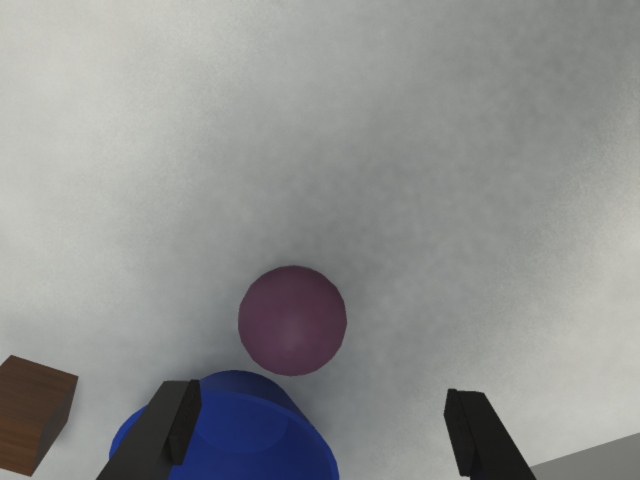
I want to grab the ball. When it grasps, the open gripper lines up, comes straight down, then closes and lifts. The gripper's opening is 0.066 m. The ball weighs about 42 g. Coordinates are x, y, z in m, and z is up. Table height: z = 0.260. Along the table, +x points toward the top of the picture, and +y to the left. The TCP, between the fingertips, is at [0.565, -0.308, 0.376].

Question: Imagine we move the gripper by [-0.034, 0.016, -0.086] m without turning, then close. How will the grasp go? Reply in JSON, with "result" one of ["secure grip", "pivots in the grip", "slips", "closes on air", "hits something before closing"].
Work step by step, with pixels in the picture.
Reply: Open fingertips: [221, 315] and [363, 320]
Their height above the table: 0.029 m
Way in: clear.
The fingers overlap it by 0.022 m from their tips.
Width at the pads: 0.050 m
Once gripped, the pads press on it about 10° from head-on.
Weight: about 42 g
Center of mass: [292, 319], 0.004 m horizontally from the middle of where it's gripped
The pads can hold that.
Answer: {"result": "secure grip"}

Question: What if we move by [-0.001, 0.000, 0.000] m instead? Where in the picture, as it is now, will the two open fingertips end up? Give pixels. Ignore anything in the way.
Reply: [201, 394] and [444, 403]

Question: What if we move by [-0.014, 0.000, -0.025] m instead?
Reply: [224, 372] and [424, 379]

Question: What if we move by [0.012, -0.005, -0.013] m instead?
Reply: [225, 326] and [458, 334]

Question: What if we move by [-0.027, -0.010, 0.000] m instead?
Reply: [243, 463] and [468, 472]

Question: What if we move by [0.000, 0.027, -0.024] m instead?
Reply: [135, 336] and [342, 343]

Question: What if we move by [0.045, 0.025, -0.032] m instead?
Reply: [126, 194] and [351, 201]

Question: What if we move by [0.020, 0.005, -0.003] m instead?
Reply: [176, 323] and [430, 332]
